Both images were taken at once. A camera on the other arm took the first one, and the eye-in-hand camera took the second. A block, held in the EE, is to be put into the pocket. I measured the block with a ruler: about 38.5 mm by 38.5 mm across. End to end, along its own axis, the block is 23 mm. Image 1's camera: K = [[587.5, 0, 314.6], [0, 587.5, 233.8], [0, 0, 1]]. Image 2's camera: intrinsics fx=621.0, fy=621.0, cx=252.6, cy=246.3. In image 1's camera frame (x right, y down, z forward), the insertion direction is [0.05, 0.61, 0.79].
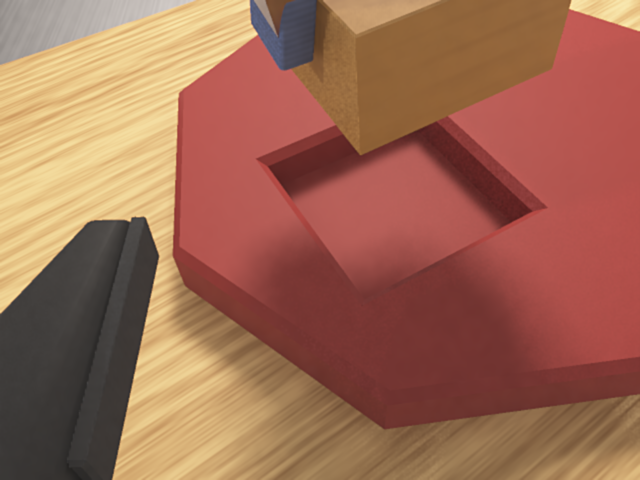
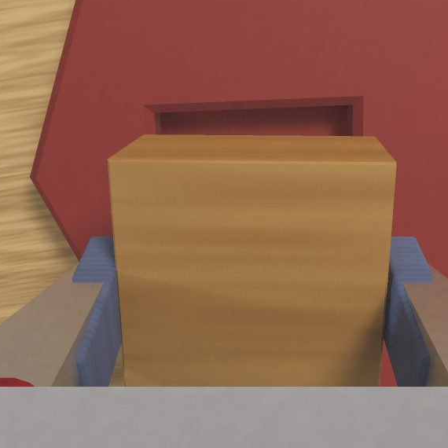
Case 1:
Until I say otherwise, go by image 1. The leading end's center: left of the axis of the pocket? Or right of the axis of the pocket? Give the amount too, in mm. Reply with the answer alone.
left, 1.2 mm

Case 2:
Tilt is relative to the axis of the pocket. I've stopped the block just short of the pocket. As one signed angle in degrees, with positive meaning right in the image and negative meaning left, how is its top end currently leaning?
-2°

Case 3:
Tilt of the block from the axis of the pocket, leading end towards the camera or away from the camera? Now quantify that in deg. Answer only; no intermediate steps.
away, 2°

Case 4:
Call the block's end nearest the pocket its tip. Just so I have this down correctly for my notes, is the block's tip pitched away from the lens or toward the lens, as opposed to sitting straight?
Away

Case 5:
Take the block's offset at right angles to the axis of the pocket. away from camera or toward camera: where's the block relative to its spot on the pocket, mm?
away from camera, 1.7 mm

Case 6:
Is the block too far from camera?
Yes

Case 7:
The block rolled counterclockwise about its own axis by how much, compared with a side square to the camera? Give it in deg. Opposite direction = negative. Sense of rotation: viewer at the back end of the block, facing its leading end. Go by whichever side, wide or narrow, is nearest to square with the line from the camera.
+33

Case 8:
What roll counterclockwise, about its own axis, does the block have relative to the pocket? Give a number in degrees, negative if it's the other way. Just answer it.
-2

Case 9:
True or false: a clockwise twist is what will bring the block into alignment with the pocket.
False

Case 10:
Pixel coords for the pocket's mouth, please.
(394, 182)

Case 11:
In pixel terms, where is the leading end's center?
(398, 52)

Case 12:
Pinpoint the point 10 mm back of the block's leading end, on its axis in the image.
(400, 4)

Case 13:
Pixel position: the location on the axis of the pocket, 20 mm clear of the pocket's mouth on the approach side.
(400, 114)

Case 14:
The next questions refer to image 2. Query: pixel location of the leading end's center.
(257, 244)

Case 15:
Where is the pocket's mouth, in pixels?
(257, 207)

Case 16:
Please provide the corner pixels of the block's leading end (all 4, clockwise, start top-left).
(144, 134), (374, 136), (361, 344), (155, 339)

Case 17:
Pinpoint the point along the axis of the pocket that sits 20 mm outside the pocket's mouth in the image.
(257, 233)

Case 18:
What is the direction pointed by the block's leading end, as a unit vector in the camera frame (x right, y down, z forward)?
[0.05, -0.32, 0.95]

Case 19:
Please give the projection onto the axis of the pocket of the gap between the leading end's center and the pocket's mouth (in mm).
33.6 mm

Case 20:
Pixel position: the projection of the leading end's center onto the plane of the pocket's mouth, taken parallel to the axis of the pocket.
(256, 198)

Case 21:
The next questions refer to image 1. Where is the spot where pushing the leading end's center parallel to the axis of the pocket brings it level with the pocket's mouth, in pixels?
(389, 176)

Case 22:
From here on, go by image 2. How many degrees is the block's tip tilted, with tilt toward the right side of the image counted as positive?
3°

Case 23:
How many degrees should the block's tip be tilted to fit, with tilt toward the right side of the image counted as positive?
-3°
